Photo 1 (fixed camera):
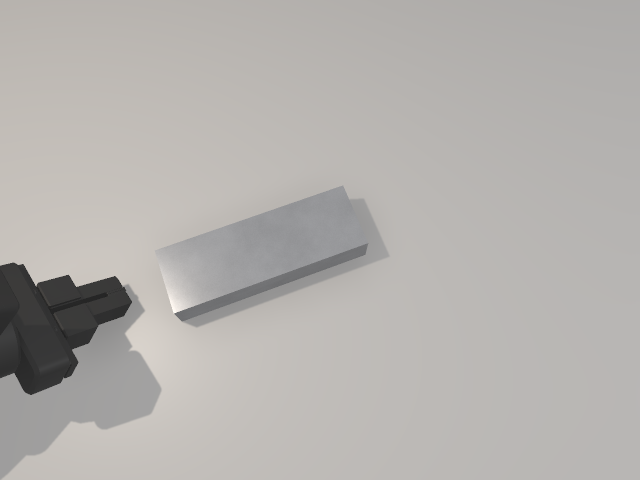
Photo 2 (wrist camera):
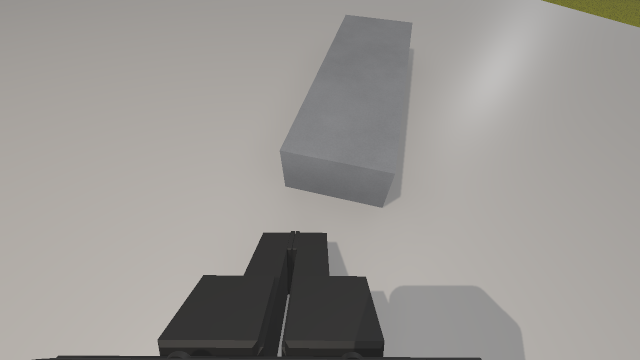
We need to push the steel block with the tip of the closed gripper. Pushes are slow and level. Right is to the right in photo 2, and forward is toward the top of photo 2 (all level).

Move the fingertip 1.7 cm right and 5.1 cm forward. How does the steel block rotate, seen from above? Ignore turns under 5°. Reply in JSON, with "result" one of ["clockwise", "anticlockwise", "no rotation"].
{"result": "no rotation"}

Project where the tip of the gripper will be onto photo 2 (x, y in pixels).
[330, 167]

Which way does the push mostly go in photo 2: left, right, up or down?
up
